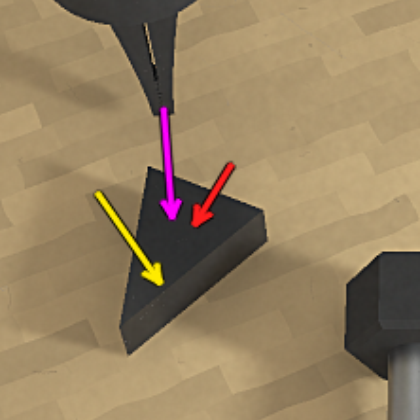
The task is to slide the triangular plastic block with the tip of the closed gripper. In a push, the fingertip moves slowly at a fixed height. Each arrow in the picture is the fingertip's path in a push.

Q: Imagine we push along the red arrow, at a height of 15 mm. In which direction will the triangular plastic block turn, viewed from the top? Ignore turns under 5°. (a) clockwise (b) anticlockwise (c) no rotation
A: c
